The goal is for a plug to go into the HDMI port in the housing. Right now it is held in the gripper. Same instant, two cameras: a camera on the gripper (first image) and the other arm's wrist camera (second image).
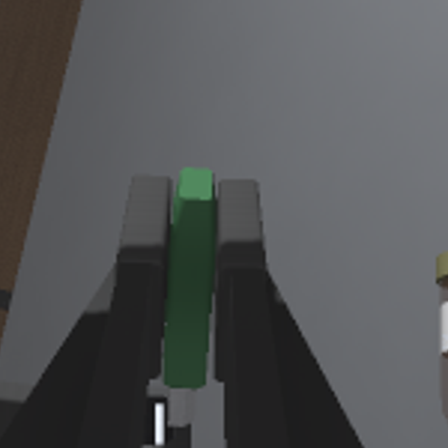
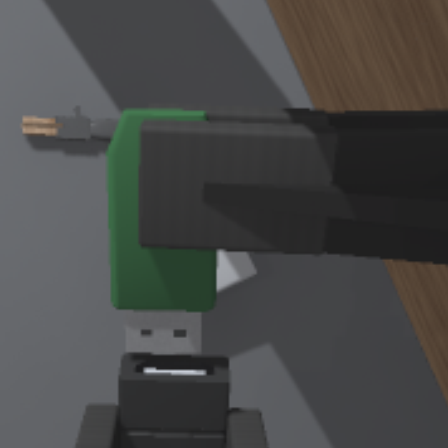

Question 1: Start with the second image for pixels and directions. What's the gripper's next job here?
Shift the plug 2.2 mm right and 3.9 mm towards the camera. Then slide it straight in.
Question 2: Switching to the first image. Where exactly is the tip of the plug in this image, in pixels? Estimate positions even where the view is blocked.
[182, 404]
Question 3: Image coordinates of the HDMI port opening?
[159, 419]
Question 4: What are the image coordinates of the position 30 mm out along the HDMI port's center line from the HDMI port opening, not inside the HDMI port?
[163, 266]
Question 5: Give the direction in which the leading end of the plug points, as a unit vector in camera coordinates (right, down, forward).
[-0.06, 0.90, 0.44]
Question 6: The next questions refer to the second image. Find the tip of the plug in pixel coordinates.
[163, 349]
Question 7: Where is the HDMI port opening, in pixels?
[174, 367]
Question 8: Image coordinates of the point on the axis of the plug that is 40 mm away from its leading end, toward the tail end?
[164, 122]
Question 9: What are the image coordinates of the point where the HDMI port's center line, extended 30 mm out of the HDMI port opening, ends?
[180, 204]
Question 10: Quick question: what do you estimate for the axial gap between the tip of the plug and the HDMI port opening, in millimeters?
1.8 mm
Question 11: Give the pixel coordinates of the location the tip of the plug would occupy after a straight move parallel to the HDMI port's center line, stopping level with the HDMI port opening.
[163, 358]
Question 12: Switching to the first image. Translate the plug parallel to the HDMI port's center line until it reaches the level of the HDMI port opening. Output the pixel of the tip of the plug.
[181, 412]
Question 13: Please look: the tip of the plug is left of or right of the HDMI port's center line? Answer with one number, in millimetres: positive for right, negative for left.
3.9
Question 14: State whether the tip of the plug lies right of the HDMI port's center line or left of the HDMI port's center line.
right
